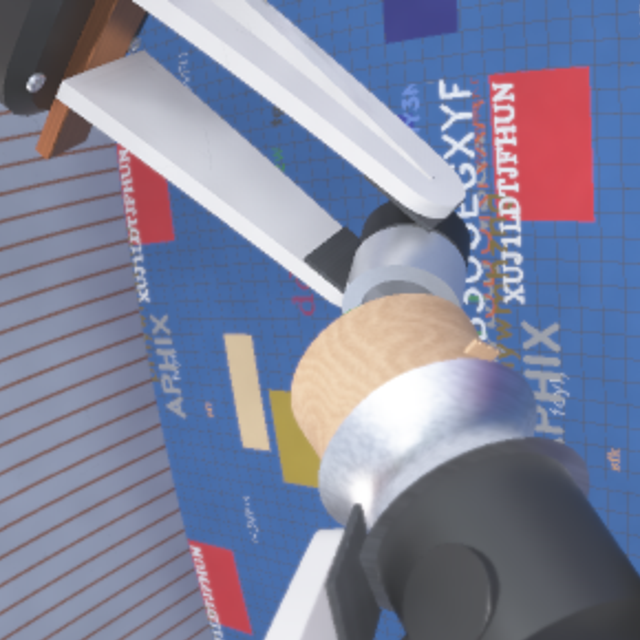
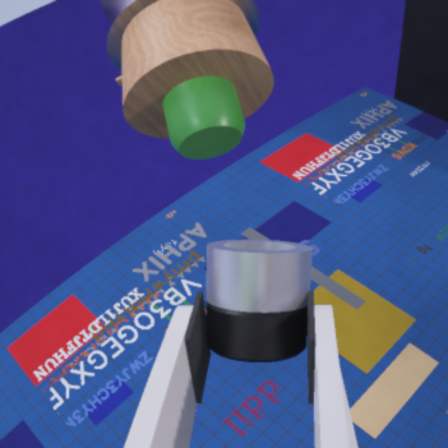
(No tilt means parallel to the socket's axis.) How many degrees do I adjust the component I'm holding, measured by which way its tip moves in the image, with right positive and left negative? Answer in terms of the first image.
27°
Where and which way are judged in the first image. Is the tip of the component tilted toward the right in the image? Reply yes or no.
no
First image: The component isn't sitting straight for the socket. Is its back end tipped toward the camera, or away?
Toward
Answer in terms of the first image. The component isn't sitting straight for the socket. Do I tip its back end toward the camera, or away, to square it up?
Away
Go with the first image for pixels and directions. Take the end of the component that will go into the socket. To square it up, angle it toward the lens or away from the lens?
Toward the lens
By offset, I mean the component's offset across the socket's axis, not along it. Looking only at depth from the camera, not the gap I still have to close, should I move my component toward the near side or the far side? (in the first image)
Toward the far side.
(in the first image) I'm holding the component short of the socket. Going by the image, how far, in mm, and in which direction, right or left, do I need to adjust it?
6.4 mm, right
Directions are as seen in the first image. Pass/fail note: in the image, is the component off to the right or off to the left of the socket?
Off to the left
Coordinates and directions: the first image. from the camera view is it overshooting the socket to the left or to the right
to the left
